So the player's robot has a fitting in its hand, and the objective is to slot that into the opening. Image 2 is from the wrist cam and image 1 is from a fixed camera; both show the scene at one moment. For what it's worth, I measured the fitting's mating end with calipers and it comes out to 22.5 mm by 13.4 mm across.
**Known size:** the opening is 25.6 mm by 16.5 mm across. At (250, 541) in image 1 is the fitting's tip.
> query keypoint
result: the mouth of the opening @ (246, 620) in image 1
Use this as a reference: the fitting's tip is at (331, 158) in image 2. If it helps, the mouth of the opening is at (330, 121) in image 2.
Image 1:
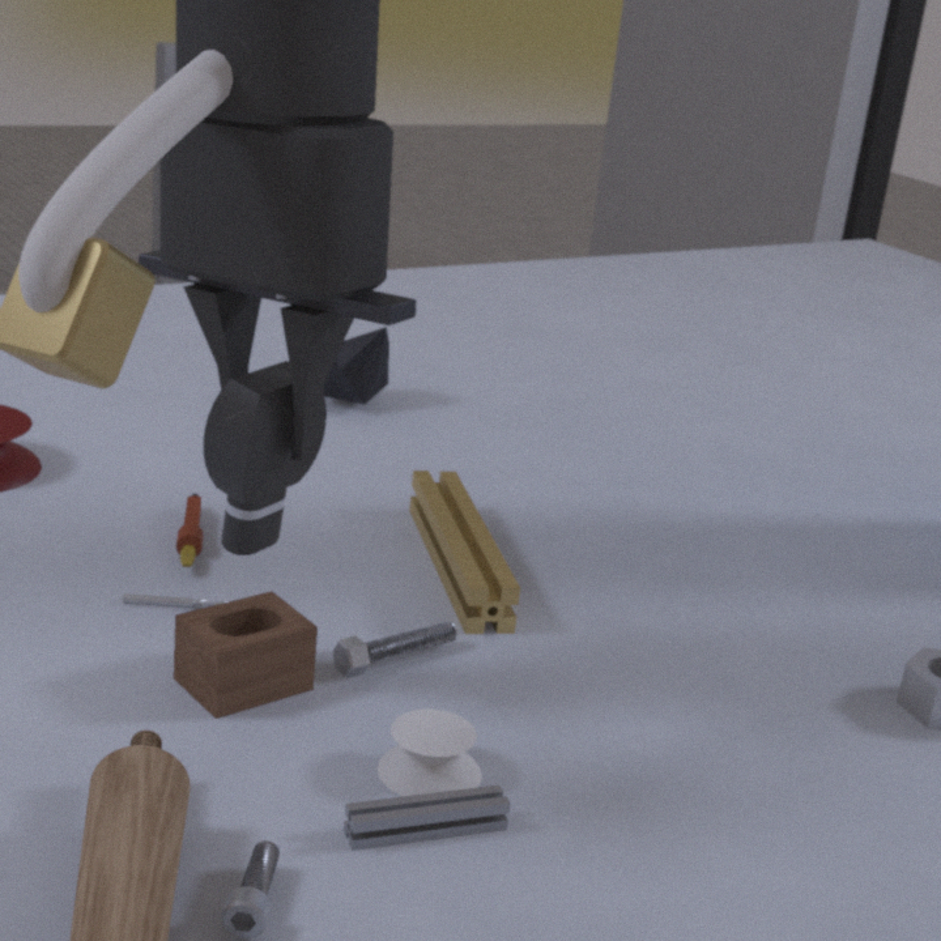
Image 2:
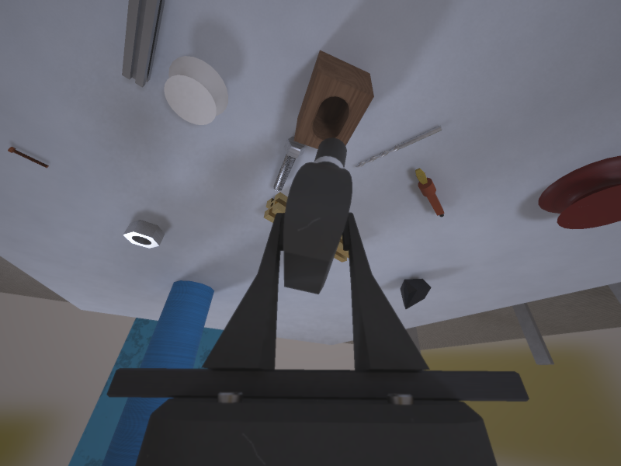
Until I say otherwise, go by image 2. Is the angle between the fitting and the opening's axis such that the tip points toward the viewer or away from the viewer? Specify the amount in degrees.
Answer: away, 3°

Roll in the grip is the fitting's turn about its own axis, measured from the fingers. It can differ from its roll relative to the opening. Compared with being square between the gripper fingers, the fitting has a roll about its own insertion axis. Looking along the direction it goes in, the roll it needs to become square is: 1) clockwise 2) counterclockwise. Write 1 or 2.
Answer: 2

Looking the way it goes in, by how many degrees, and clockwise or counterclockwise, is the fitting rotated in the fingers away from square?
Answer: It's rotated 6° clockwise away from square.

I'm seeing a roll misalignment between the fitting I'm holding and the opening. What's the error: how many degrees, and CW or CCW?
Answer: 15° CCW

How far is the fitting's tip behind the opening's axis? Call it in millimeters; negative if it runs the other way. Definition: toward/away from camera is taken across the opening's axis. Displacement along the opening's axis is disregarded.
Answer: 0.8

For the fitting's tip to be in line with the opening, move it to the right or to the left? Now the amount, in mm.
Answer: left, 0.8 mm

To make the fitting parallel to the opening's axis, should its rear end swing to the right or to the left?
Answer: right

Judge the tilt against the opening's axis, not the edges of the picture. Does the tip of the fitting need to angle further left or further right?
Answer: Further left
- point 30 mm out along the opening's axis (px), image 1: (250, 542)
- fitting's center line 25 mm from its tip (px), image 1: (259, 478)
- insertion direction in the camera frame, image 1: [-0.10, 0.92, 0.38]
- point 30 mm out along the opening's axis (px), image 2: (329, 157)
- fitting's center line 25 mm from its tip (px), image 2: (322, 194)
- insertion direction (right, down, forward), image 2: [0.06, -0.83, 0.55]
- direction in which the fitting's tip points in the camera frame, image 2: [0.19, -0.79, 0.58]
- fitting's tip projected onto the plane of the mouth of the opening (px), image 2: (331, 122)
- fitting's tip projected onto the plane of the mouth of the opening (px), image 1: (246, 618)
